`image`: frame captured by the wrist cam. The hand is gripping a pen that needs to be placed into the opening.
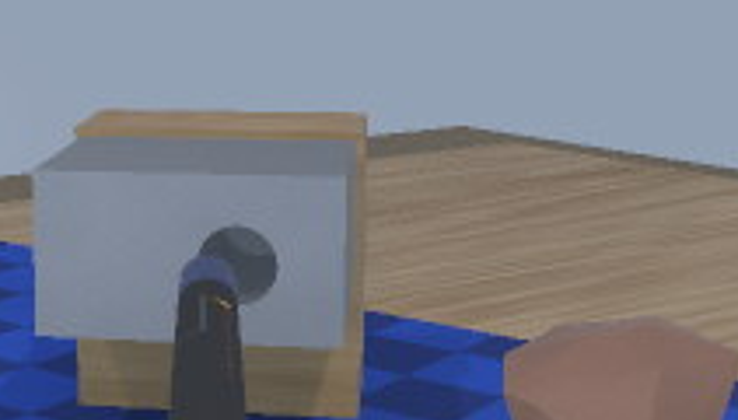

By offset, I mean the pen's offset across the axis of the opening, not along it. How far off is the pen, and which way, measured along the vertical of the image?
4 mm toward the top
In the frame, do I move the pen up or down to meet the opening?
down
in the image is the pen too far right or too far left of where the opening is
too far left
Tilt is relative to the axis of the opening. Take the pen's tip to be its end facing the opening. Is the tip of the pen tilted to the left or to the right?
The tip is tilted to the left.
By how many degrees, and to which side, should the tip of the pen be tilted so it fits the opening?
7° to the right
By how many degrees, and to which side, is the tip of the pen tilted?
7° to the left
